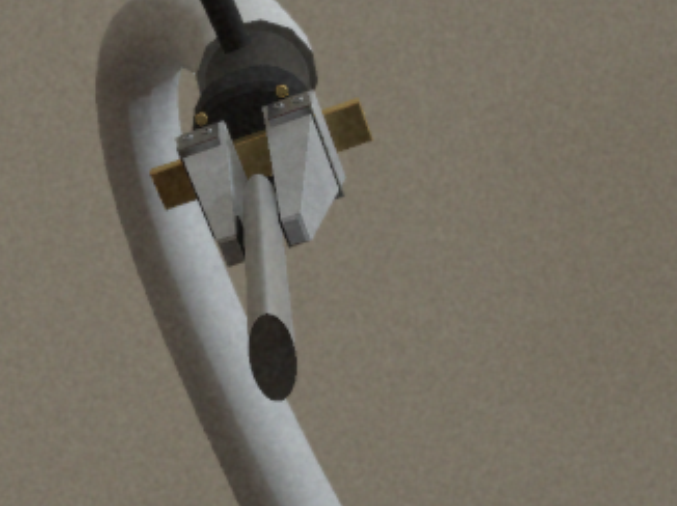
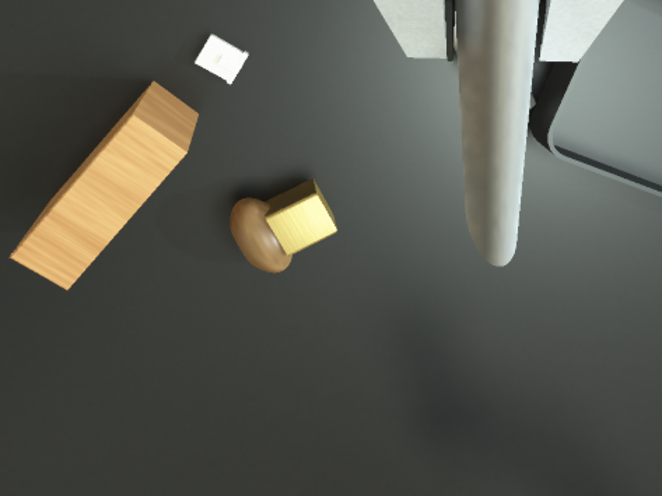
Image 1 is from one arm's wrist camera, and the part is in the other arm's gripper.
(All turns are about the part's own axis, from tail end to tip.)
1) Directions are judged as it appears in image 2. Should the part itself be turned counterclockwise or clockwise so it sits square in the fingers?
Clockwise
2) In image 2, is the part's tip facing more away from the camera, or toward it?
Away
